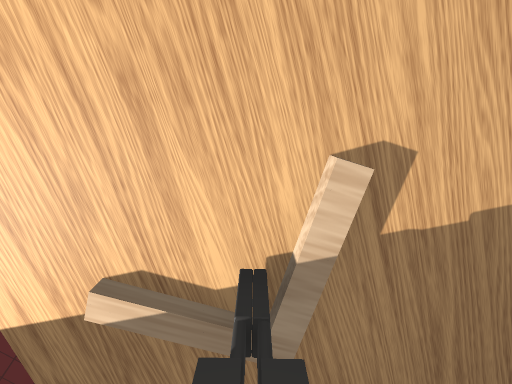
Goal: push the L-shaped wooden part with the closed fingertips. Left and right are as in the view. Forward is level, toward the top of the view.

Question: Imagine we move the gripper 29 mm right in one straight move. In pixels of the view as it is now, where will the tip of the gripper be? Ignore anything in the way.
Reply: (301, 285)

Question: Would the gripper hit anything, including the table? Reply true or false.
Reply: true

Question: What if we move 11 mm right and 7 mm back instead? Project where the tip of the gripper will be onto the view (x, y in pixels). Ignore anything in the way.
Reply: (271, 294)

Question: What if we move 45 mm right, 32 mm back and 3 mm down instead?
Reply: (322, 325)
